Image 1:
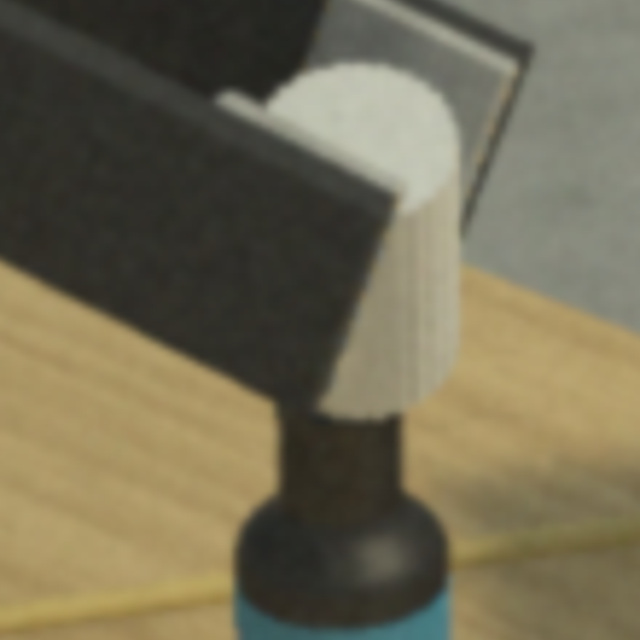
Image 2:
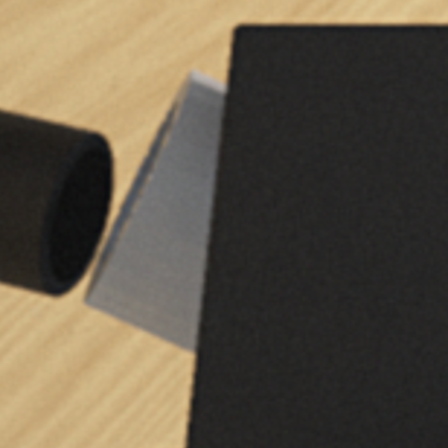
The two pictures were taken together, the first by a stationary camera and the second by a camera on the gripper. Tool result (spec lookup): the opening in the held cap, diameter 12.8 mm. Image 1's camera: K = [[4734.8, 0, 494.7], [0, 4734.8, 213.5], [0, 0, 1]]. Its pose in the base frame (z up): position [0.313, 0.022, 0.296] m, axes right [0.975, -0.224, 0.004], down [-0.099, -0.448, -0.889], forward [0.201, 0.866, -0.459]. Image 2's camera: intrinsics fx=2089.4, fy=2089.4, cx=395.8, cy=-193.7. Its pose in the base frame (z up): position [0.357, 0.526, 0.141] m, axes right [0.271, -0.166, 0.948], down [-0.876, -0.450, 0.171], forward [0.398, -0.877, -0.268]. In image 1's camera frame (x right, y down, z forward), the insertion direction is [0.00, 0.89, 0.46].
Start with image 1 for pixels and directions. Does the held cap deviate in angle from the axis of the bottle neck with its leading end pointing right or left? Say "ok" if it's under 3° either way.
ok
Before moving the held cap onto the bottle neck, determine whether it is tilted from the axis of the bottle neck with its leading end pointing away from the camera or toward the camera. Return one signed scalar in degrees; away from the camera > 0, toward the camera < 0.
+26.0
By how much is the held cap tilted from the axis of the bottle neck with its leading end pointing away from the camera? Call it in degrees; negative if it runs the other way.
+26.0
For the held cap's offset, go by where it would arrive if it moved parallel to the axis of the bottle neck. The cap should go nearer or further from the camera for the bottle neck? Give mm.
Nearer, 2 mm.
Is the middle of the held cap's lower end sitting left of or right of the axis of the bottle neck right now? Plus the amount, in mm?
Right, 2 mm
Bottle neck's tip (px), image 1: (339, 390)
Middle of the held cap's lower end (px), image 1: (363, 339)
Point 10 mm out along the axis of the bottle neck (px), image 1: (338, 292)
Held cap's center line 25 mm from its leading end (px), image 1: (357, 172)
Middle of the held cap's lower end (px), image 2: (137, 184)
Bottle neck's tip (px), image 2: (80, 215)
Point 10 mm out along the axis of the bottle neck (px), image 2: (213, 247)
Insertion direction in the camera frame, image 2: [-0.95, -0.17, 0.27]
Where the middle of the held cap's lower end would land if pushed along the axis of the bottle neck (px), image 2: (85, 172)
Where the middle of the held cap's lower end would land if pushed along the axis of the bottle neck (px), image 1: (364, 377)
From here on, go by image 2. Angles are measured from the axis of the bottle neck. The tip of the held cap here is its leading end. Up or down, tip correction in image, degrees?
Down 10.7°
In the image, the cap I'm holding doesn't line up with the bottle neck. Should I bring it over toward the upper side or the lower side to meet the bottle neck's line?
lower
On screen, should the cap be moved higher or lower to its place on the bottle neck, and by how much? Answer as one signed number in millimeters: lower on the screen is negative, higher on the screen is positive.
-3 mm
